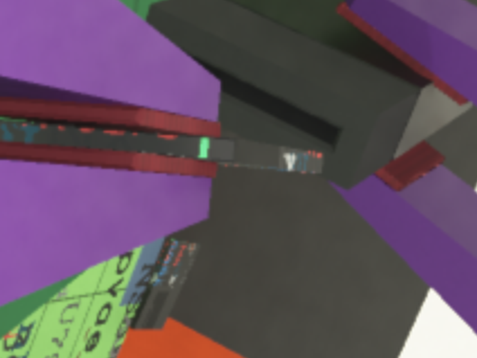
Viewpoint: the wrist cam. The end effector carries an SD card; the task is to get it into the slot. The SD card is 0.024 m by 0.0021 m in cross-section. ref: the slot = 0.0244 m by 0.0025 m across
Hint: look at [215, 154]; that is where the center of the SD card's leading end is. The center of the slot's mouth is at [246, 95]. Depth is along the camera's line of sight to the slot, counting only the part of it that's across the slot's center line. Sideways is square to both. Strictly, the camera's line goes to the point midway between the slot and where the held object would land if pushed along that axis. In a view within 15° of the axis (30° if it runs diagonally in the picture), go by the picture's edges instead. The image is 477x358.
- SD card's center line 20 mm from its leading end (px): [152, 146]
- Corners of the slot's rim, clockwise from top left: [167, 45], [337, 129], [330, 147], [161, 63]
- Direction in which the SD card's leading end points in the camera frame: [0.41, 0.00, 0.91]
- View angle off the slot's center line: 28.4 deg
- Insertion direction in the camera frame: [0.54, -0.27, 0.79]
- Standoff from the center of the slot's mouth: 20.4 mm
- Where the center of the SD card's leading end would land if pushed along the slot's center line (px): [291, 114]
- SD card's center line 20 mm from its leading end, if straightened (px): [122, 202]
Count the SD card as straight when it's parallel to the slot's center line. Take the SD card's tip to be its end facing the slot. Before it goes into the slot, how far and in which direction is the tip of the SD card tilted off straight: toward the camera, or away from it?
15.8° away from the camera
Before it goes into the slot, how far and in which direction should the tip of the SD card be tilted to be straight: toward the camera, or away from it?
15.8° toward the camera
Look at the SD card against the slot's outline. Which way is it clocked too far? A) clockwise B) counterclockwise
B
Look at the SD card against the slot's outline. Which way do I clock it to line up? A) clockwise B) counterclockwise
A
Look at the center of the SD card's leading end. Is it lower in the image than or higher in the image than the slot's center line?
Lower
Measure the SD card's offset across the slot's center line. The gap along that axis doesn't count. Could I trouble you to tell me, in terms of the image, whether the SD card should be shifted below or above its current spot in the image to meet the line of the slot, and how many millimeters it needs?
Above, 4.5 mm
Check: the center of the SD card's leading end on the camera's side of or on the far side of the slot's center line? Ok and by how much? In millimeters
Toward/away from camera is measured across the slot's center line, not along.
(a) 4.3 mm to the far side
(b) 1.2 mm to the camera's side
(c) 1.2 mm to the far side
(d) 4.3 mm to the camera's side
d
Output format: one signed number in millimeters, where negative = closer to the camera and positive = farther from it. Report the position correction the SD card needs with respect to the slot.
4.3
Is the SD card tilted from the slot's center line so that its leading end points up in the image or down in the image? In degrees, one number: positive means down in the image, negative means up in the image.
10.6
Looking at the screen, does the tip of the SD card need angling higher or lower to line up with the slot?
Higher
